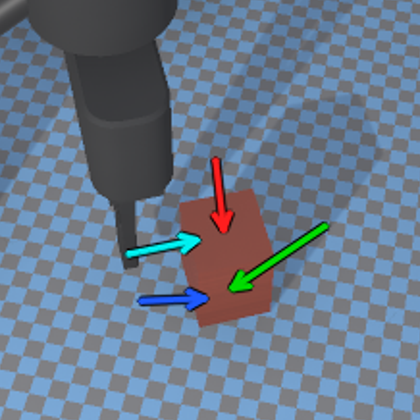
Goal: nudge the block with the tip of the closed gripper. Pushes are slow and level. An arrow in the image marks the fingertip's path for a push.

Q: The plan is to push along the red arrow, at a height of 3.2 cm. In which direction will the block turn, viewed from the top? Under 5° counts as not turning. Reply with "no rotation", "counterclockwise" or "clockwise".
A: no rotation
